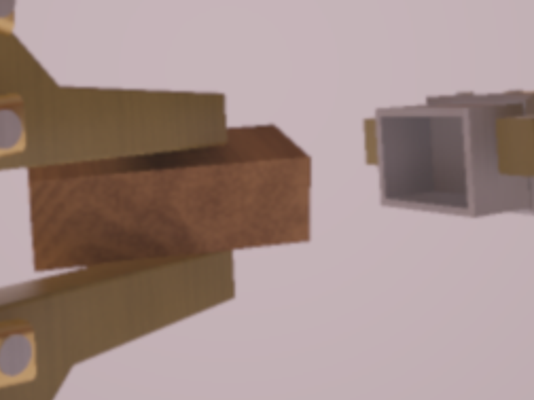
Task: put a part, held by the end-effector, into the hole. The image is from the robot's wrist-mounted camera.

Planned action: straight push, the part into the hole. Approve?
Not yet. Tilt the part's back end 17.8 deg towards the camera, pivoting on its tip. Roll it 13.4 deg counterclockwise, as seen from its back end. Shift the part 3.0 mm away from the camera. Then slide it straight in.
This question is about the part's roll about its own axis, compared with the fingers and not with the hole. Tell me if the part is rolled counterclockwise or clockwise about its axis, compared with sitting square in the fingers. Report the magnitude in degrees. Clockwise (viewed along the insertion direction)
13.7 deg clockwise
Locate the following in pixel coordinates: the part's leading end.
(291, 179)
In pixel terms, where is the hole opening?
(421, 159)
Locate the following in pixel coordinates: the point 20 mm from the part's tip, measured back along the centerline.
(168, 191)
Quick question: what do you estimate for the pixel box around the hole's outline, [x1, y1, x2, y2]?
[380, 115, 468, 208]
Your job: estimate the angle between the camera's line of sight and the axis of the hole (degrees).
47.0
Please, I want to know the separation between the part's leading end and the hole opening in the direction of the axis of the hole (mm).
31.0
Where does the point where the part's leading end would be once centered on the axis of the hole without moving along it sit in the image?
(280, 177)
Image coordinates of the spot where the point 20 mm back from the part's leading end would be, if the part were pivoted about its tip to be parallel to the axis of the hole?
(181, 193)
